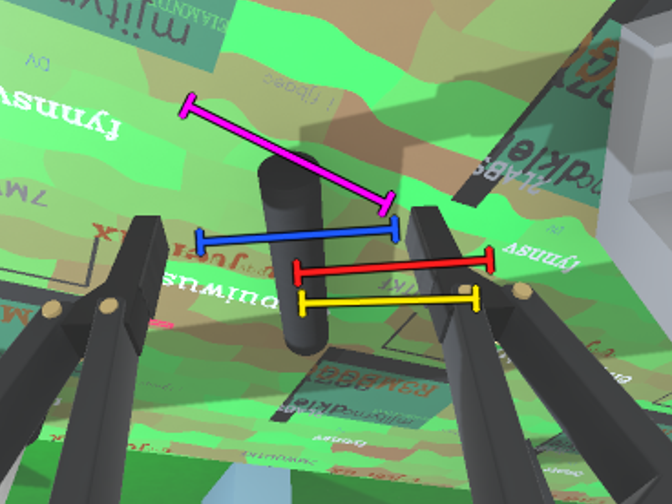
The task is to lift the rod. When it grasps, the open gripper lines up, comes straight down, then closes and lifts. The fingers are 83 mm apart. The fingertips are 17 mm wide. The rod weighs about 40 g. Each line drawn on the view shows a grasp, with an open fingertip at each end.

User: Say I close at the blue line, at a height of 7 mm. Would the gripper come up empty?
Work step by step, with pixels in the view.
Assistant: Open fingertips: [200, 242] and [395, 229]
Way in: clear.
The fingers overlap it by 16 mm from their tips.
Width at the pads: 22 mm
Once gripped, the pads press on it head-on.
Weight: about 40 g
Center of mass: [299, 266], 14 mm horizontally from the middle of where it's gripped
The pads can hold that.
Answer: No
